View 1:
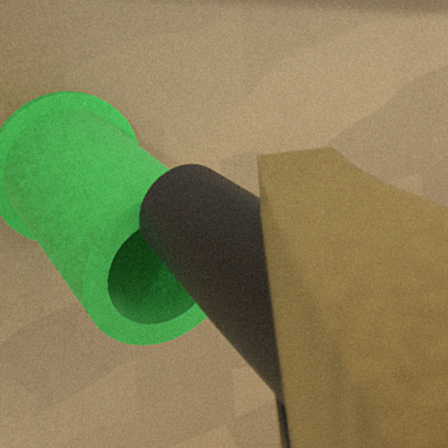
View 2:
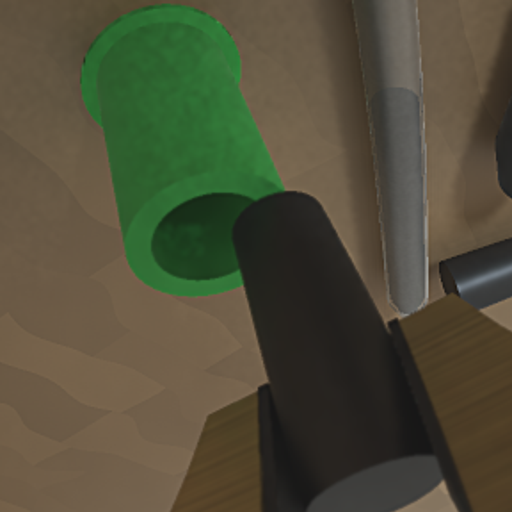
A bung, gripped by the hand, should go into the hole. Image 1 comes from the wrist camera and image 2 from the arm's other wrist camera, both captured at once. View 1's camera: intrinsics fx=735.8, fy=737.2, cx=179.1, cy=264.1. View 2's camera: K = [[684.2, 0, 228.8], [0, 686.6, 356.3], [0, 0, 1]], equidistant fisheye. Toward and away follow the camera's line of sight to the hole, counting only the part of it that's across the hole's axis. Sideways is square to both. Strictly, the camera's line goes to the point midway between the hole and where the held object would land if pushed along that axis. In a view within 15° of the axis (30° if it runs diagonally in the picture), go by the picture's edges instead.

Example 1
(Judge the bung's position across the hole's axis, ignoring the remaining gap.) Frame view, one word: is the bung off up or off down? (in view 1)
up
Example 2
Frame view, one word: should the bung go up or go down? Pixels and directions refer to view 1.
down
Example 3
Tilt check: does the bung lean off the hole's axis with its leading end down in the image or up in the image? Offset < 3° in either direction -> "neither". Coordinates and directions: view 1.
neither
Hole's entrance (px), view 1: [163, 272]
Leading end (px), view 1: [184, 210]
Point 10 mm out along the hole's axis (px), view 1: [208, 320]
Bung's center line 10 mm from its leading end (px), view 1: [233, 253]
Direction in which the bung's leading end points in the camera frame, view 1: [-0.44, -0.44, 0.78]
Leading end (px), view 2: [278, 227]
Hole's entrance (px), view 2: [211, 238]
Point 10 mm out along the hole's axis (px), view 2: [234, 314]
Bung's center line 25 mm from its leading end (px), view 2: [359, 440]
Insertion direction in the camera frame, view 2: [-0.23, -0.80, 0.55]
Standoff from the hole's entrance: 0 mm
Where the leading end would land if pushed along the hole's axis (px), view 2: [278, 226]
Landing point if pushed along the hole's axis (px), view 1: [183, 210]
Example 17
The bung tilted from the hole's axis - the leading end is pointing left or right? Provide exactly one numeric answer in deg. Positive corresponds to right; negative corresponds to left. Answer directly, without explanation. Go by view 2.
0
